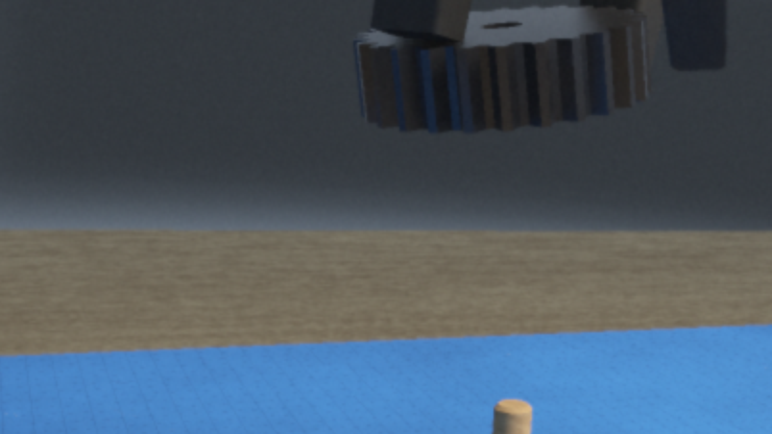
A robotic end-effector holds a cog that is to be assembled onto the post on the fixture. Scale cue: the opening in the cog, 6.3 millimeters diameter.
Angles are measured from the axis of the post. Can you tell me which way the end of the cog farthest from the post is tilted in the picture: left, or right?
Left

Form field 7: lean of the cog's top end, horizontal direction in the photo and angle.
Left, 8.9°

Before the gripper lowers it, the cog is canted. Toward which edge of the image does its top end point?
Left

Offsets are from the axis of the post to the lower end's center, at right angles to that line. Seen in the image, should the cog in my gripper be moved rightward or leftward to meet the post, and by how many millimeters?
Rightward, 4 mm

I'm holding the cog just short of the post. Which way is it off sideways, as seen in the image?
Left.

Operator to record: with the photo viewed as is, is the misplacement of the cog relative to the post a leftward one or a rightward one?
Leftward

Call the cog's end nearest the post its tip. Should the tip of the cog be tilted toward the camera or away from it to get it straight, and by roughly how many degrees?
Toward the camera, 8.6°

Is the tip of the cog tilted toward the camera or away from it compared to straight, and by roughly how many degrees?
Away from the camera, 8.6°
